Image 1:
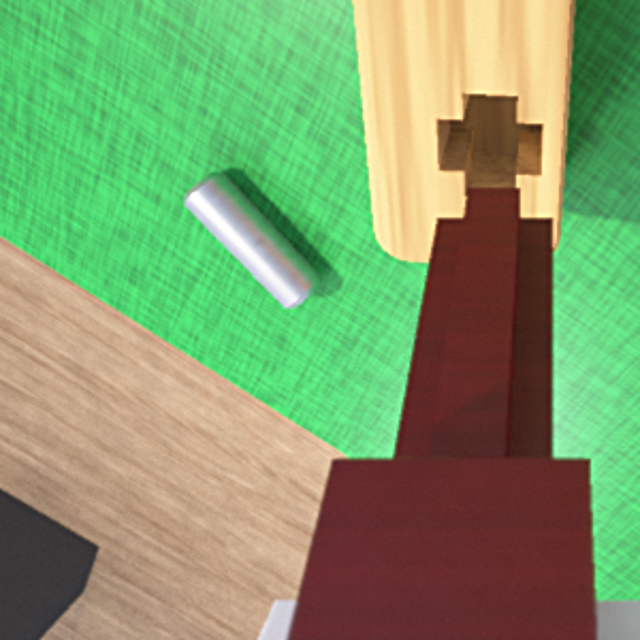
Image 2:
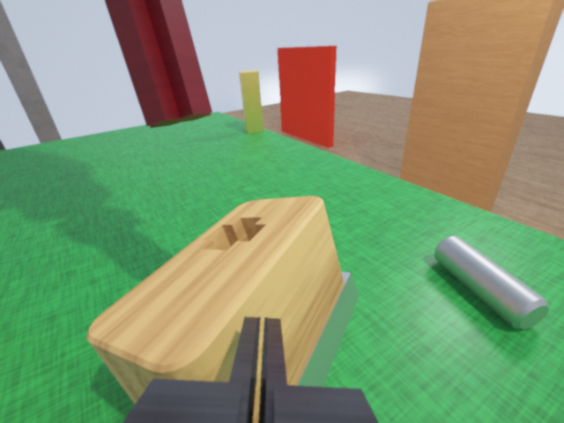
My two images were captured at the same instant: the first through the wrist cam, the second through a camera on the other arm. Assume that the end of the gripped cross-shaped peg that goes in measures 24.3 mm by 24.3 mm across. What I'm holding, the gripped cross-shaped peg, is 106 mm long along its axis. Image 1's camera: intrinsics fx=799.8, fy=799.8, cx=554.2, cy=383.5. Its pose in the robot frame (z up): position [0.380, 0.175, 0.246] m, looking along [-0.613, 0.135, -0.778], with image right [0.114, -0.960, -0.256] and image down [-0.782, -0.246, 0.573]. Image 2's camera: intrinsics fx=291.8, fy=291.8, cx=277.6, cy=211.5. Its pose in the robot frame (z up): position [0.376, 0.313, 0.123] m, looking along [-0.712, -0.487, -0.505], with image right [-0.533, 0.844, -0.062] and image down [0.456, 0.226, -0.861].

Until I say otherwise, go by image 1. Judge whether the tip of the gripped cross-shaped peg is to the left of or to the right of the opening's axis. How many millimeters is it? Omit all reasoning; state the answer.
Right, 4.6 mm
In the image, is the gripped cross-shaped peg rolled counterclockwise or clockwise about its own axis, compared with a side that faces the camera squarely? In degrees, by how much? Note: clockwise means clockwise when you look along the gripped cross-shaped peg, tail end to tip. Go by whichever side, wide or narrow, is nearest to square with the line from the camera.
Counterclockwise, 7.1 deg
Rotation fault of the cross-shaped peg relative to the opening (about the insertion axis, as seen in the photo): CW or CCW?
CCW
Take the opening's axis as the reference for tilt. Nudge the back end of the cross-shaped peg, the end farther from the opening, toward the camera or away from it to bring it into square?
Toward the camera
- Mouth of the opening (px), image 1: (489, 147)
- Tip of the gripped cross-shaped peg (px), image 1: (496, 238)
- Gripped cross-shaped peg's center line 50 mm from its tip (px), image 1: (481, 410)
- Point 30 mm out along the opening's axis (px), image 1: (482, 195)
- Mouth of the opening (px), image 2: (234, 232)
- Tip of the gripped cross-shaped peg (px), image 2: (180, 120)
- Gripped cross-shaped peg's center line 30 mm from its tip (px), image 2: (155, 36)
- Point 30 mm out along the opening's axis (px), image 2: (209, 169)
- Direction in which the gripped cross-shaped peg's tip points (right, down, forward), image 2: [0.22, 0.94, 0.26]
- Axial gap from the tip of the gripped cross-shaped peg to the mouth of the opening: 51.2 mm
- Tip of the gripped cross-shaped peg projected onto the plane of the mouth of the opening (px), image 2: (226, 232)
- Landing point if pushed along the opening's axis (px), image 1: (507, 149)
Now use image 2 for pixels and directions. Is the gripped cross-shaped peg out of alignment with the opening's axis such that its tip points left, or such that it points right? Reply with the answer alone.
Left
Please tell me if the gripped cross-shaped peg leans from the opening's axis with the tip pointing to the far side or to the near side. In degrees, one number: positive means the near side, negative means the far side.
5.5
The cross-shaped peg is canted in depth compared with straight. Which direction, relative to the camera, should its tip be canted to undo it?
Away from the camera
